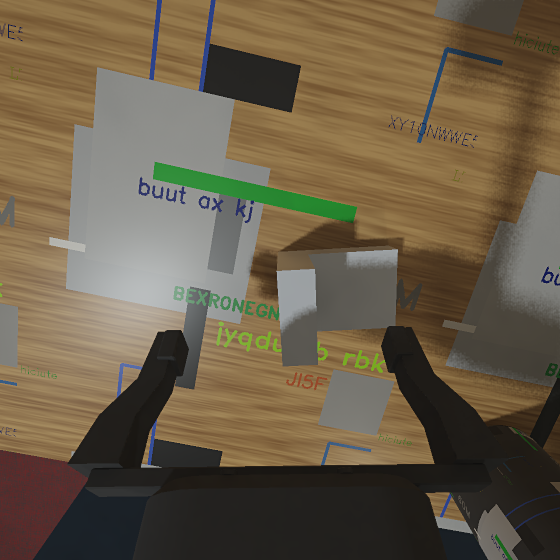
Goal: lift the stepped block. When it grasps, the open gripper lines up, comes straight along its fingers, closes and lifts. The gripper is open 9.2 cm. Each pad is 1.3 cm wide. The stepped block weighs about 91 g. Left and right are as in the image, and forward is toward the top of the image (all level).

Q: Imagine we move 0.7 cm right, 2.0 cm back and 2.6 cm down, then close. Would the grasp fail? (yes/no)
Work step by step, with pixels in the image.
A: Open fingertips: (214, 352) and (378, 350)
Their height above the table: 4.4 cm
Way in: clear.
The fingers overlap it by 1.3 cm from their tips.
Width at the pads: 1.8 cm
Once gripped, the pads press on it head-on.
Weight: about 91 g
Center of mass: (322, 295)
The pads can hold that.
Answer: no

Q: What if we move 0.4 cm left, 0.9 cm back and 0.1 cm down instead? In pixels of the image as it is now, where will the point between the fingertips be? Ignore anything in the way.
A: (276, 354)

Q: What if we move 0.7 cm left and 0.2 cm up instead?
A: (268, 340)

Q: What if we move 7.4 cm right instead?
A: (443, 338)

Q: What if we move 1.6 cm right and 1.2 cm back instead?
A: (317, 361)
